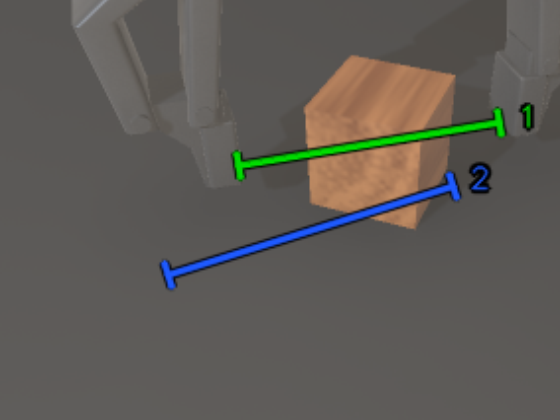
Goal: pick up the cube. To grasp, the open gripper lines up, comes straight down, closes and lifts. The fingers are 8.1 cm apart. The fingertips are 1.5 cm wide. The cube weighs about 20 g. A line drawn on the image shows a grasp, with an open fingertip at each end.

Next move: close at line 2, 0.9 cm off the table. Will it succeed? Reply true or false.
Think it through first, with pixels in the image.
Open fingertips: [168, 275] and [453, 186]
Way in: clear.
The fingers overlap it by 2.3 cm from their tips.
They only catch its edge, so the first finger pushes it aside.
Answer: false
